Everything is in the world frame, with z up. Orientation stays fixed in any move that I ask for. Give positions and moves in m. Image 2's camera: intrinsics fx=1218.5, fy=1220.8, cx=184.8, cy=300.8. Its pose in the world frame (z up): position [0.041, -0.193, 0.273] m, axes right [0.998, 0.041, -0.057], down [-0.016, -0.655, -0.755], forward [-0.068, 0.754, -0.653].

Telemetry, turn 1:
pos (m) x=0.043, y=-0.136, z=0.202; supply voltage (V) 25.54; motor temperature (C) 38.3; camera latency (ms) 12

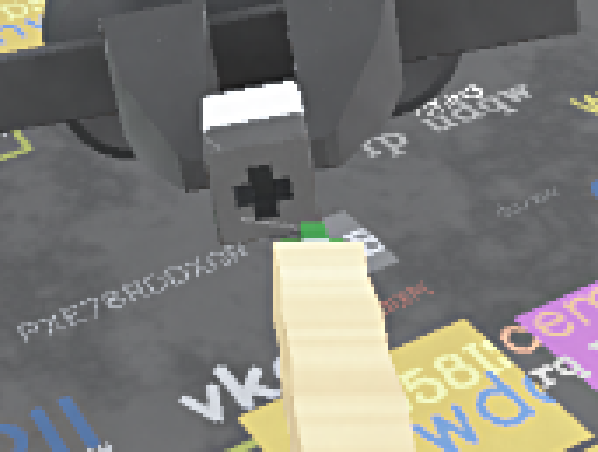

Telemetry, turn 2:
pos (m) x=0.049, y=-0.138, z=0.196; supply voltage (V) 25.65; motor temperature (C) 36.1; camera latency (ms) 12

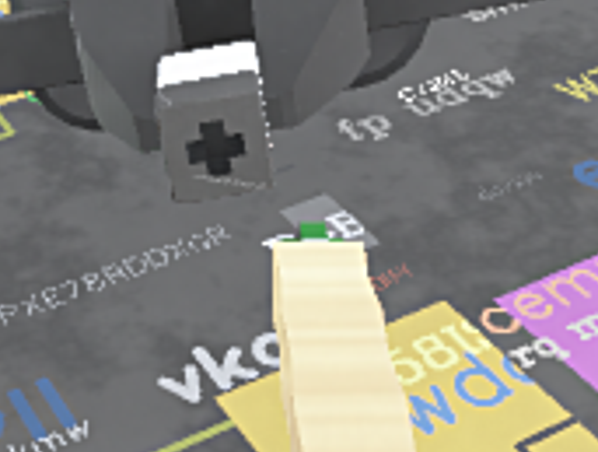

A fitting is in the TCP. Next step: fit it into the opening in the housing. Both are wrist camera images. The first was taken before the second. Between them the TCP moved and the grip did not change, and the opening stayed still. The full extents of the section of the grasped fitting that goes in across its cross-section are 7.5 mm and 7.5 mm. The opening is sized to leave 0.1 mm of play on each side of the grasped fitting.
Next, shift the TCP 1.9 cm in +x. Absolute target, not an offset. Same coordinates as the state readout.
x=0.068, y=-0.138, z=0.196
